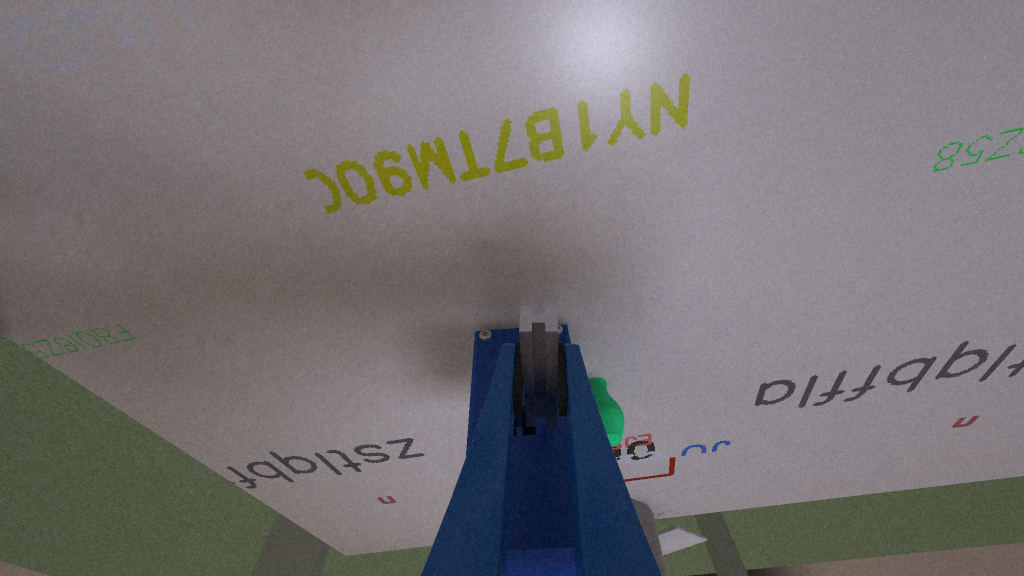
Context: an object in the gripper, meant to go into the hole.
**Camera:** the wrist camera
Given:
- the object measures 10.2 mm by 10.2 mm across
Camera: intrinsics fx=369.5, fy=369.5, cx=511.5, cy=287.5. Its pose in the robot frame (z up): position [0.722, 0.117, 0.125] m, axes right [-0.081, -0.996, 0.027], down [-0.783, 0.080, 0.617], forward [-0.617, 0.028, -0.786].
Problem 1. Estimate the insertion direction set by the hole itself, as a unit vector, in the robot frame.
[-1.00, 0.00, 0.00]
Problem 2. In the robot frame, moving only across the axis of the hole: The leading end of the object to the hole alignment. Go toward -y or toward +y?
+y
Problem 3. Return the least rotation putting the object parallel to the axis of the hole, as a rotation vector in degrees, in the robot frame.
[0, 0, 1]
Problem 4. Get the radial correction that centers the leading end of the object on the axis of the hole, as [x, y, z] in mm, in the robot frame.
[0.0, 8.3, -1.8]
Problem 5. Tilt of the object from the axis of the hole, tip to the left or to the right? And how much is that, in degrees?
Left, 1°
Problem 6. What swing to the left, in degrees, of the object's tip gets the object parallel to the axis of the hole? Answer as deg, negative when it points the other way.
-1
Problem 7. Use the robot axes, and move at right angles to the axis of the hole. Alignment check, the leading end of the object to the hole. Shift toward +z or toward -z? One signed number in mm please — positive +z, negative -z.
-1.8
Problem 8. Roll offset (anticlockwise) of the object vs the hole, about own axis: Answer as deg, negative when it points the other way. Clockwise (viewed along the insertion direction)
-5
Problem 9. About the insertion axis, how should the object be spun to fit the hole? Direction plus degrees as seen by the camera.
CCW 5°
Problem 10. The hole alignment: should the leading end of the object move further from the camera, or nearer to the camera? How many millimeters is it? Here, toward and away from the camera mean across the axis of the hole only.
Further, 1.9 mm
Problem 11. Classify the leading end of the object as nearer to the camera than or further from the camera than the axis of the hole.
Nearer
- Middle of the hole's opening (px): (518, 420)
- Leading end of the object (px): (541, 413)
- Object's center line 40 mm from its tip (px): (539, 330)
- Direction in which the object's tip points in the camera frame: [0.07, 0.79, 0.61]
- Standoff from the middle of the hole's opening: 6.3 mm
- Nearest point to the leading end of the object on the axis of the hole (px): (517, 410)
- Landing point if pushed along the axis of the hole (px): (542, 423)
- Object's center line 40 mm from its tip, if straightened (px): (536, 330)
